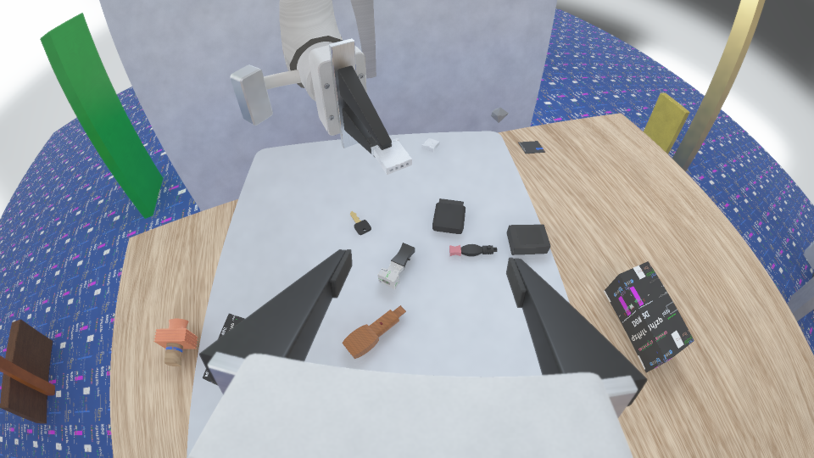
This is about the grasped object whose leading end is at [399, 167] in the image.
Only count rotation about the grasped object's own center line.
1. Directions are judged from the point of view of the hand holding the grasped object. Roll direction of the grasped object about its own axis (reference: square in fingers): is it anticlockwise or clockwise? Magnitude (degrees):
2° clockwise
